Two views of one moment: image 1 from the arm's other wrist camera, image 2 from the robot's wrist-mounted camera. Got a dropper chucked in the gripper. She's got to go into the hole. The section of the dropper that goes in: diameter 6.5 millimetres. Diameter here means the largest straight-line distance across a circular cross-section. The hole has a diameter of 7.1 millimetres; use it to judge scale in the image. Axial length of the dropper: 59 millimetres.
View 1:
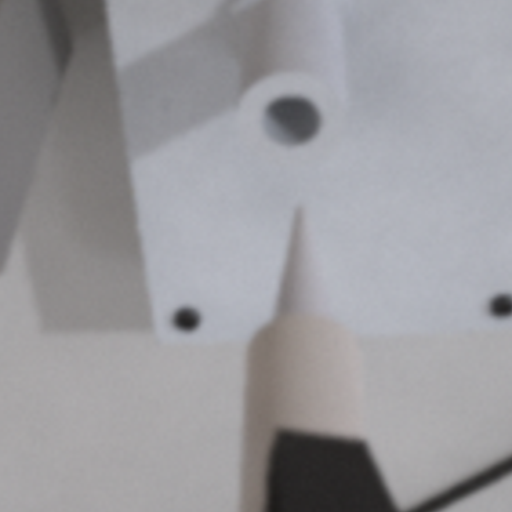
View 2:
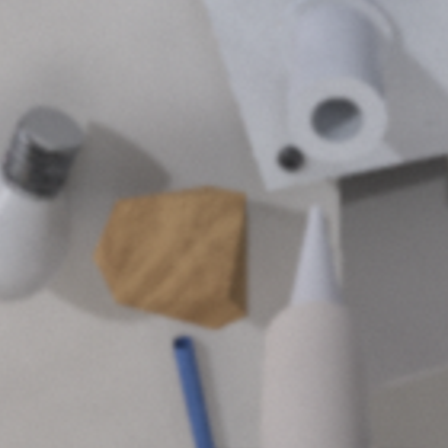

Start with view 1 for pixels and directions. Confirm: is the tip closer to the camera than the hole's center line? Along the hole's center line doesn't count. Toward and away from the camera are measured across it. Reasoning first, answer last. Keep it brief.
View 1: tip at [302, 209], hole at [291, 121]
View 2: tip at [316, 209], hole at [337, 120]
Let g be the gap along the axis, d the offset away from view 1's camera, and s the offset to the right in view 1
s ≈ 1.2 mm
In view 1 it looks 9.1 mm out along the axis: 0.52 g + 0.85 d - 0.01 s = 9.1
In view 2 it looks -2.7 mm across the axis (right is positive): 0.99 d - 0.16 s = -2.7
Solving: g = 21.7 mm, d = -2.5 mm
=> Yes
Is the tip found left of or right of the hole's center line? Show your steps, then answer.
Tip at [302, 209], hole at [291, 121]
Gap along the axis ≈ 21.5 mm
Pushed straight in, it lands at [301, 102]
Its miss has a component of 10.1 px right
Scale that way ≈ 8.53 px/mm
Offset = 10.1 / 8.53 = 1.2 mm
=> Right
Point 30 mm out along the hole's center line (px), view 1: [290, 281]
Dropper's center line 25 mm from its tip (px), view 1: [303, 377]
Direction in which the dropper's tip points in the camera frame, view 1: [0.00, -0.54, 0.84]
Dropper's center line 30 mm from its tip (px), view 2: [316, 393]
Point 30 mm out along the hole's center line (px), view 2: [341, 259]
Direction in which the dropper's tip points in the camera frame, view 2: [0.00, -0.54, 0.84]
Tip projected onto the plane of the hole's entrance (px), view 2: [316, 115]
